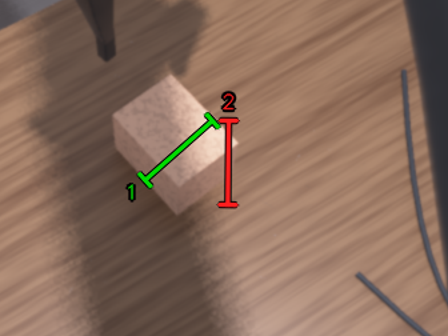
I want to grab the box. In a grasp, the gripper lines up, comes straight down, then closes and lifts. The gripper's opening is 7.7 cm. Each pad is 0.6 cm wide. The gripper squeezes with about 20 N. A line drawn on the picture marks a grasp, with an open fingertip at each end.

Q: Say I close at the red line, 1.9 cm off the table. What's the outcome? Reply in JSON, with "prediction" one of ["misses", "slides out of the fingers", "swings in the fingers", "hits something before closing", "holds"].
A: {"prediction": "slides out of the fingers"}
